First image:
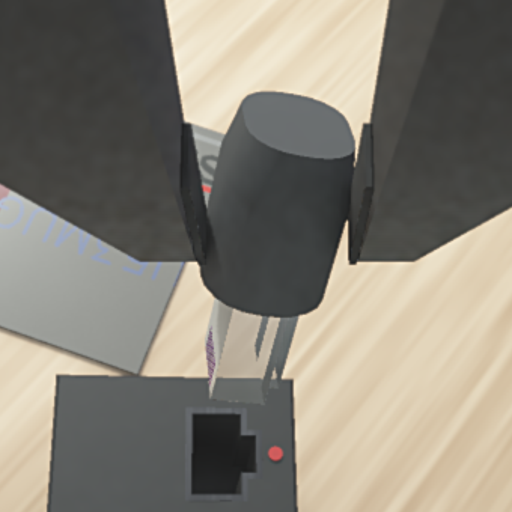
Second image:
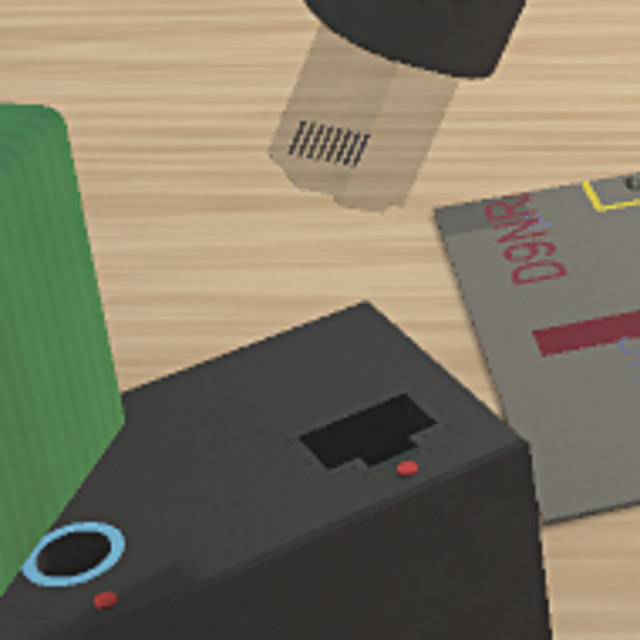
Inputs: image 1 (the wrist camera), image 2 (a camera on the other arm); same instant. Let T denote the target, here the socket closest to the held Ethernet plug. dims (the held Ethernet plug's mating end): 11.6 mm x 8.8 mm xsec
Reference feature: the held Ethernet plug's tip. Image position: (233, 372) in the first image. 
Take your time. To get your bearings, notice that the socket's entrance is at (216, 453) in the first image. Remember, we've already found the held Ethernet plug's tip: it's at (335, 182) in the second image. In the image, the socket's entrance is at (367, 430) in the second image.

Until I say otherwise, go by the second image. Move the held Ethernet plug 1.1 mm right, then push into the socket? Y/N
No. That move goes the wrong way. Tilt the held Ethernet plug's rear end 30.1° left and 3.4° to the near side, pivoting on its tip. Shift the held Ethernet plug 1.1 mm left. Then guide it straight in.
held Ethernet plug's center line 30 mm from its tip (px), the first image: (287, 164)
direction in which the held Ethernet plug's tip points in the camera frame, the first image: [-0.22, 0.84, 0.50]
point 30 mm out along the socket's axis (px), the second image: (320, 167)
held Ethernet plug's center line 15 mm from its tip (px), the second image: (397, 38)
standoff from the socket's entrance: 28.1 mm
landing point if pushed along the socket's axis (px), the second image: (378, 426)
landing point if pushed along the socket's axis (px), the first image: (216, 445)
